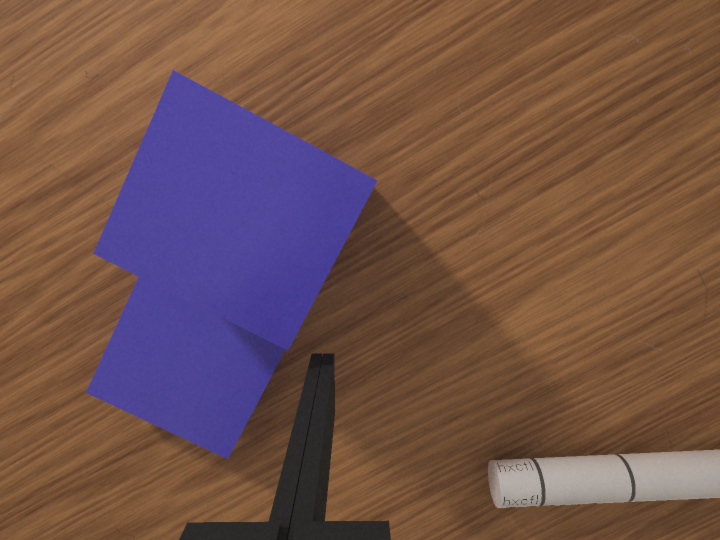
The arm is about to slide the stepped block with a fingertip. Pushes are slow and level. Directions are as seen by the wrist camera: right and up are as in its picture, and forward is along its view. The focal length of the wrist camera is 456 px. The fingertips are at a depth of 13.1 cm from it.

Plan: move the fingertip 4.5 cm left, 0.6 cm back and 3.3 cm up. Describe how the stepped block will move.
It slides along with almost no turn.

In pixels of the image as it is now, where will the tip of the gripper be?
[156, 265]
